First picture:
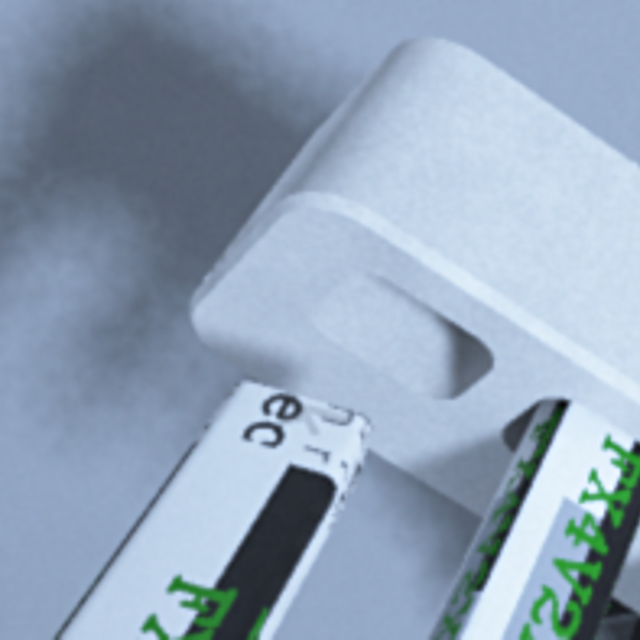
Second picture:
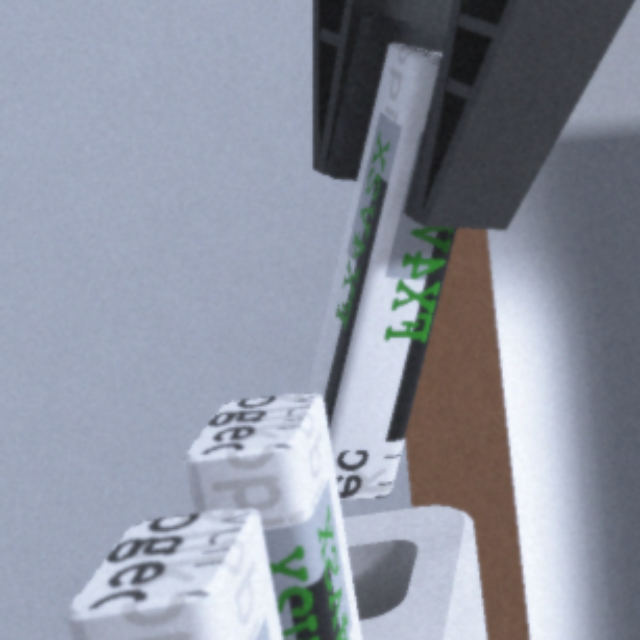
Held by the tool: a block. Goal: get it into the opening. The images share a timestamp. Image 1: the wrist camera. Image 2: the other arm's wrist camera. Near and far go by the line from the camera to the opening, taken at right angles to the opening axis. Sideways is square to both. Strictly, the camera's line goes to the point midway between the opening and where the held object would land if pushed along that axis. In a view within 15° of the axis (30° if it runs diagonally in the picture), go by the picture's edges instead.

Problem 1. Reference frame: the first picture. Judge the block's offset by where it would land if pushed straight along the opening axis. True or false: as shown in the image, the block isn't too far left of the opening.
False
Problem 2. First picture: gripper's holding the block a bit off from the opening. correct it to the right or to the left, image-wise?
to the right
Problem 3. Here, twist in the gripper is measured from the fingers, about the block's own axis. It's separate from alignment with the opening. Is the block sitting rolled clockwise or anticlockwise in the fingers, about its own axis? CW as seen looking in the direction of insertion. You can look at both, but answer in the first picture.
clockwise
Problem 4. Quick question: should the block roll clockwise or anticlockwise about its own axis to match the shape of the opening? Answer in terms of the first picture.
clockwise
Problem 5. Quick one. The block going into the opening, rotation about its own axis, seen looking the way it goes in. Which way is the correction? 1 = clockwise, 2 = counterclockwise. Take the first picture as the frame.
1
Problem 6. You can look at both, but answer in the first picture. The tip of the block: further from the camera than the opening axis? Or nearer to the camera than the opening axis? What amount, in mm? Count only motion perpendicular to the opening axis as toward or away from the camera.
nearer, 0.2 mm
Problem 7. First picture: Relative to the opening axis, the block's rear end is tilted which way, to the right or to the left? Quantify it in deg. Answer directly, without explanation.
0°
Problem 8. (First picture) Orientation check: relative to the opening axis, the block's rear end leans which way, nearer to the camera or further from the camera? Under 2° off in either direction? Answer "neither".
nearer
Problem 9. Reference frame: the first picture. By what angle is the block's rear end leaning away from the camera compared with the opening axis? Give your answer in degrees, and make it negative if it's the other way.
-18
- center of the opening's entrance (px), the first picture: (402, 337)
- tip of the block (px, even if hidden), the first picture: (296, 433)
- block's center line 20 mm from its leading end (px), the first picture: (199, 589)
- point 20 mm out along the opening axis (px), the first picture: (303, 503)
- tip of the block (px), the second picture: (340, 478)
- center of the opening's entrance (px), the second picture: (352, 581)
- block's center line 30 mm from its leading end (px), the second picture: (389, 278)
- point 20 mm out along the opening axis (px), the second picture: (332, 455)
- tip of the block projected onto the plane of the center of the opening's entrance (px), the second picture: (354, 565)
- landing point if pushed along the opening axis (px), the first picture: (368, 319)
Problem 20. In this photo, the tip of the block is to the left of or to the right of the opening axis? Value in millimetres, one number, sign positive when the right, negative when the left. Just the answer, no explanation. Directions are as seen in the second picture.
0.6
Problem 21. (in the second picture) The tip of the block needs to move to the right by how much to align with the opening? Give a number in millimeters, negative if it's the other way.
-0.6
